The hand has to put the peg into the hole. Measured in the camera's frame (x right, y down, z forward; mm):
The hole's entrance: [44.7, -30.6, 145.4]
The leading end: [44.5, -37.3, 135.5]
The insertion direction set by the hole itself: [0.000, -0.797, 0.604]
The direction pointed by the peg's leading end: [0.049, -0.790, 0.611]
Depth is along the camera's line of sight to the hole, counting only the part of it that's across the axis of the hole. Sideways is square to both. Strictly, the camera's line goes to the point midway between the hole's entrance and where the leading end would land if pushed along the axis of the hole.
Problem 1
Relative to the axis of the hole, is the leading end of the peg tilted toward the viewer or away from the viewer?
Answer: away
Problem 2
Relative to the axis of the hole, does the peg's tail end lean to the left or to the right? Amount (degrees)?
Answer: left, 2 deg
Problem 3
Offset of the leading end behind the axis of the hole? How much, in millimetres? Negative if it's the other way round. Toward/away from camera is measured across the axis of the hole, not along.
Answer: -10.8
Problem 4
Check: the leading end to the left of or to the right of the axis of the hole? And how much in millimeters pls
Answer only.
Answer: right, 5.1 mm
